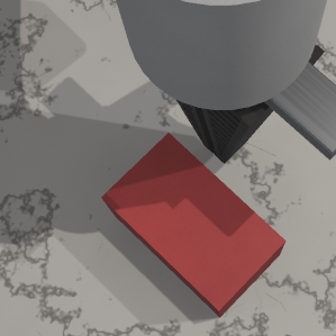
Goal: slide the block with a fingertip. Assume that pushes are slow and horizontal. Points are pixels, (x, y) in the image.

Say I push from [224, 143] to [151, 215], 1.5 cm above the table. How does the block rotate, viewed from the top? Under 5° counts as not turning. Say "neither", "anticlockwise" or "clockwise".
anticlockwise
